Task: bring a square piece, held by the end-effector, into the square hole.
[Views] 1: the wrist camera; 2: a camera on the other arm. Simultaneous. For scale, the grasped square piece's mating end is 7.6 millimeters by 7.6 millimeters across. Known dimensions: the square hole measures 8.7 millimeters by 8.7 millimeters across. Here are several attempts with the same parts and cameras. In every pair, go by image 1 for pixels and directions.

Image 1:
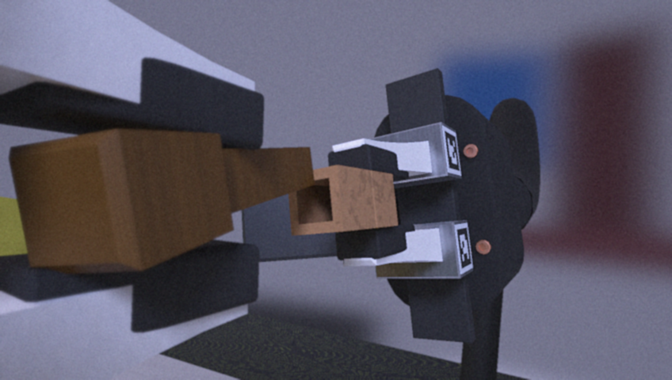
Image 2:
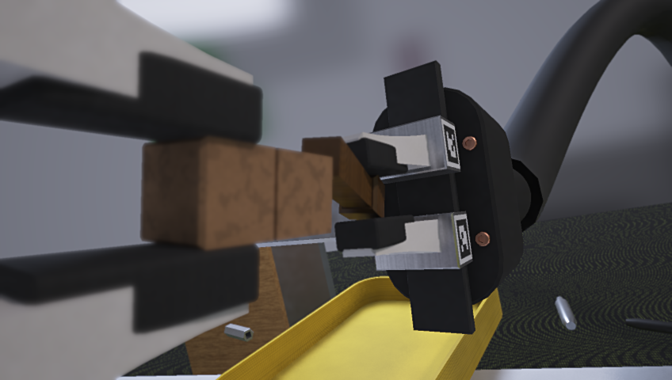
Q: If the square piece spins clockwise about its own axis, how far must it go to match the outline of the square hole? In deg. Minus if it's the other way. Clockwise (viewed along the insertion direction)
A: -3
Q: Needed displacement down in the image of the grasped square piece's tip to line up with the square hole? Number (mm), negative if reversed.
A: +7
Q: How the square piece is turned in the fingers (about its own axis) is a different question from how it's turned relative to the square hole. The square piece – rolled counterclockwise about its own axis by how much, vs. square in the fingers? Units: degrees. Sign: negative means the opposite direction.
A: +7
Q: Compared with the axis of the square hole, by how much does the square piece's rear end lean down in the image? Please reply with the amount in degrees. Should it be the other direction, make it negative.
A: +8

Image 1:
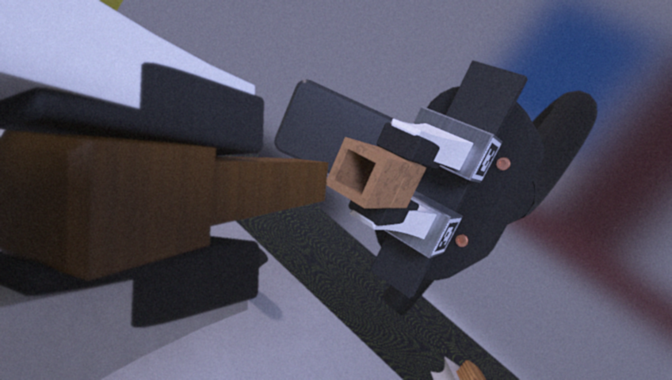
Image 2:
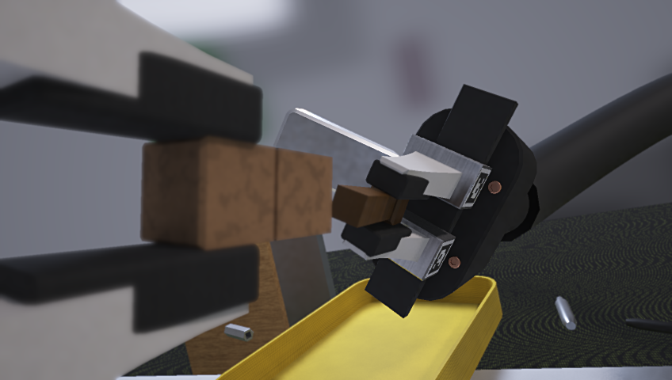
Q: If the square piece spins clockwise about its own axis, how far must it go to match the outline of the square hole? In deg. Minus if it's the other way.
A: +19
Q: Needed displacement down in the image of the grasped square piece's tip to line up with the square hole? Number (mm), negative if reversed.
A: -3
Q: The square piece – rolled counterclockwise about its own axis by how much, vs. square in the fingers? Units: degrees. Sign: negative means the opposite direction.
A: -7
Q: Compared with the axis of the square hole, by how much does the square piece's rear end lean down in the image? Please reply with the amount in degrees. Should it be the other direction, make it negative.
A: +4
